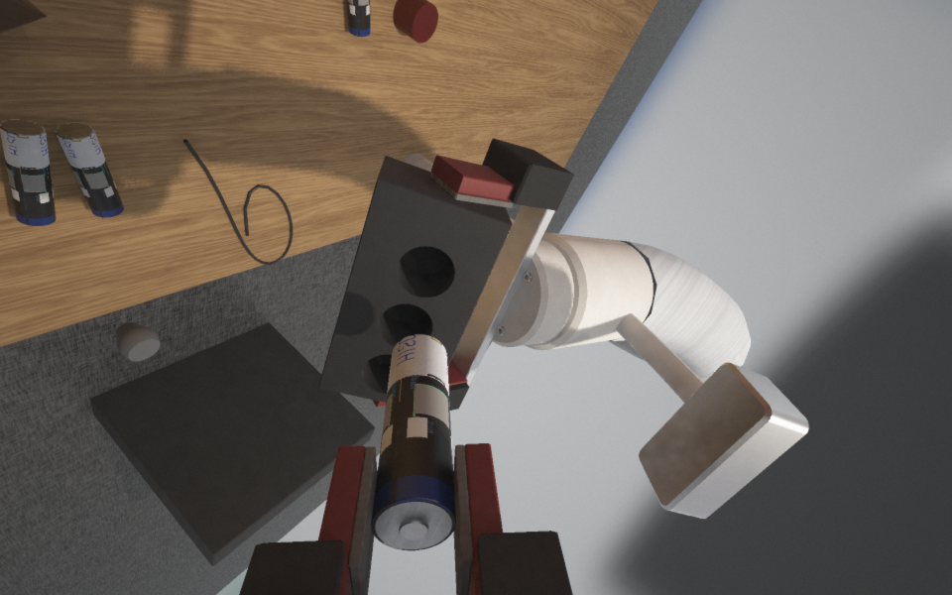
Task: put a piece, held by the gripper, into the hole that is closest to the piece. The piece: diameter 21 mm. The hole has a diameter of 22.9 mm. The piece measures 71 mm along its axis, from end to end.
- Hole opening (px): (405, 327)
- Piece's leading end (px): (419, 356)
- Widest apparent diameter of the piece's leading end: 55 px
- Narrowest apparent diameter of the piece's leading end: 44 px
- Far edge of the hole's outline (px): (404, 348)
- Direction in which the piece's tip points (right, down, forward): [-0.09, -0.49, 0.87]
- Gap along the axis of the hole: 20.5 mm
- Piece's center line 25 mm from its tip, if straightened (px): (417, 403)
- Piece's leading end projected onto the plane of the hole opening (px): (420, 326)

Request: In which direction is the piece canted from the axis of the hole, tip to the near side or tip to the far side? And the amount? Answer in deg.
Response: 1.6° to the far side

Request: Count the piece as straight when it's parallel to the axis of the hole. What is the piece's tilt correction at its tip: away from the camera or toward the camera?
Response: The tip needs 1.6° toward the camera.

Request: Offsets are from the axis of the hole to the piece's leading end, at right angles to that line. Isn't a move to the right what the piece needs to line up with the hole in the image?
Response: No

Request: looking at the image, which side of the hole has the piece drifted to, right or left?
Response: right
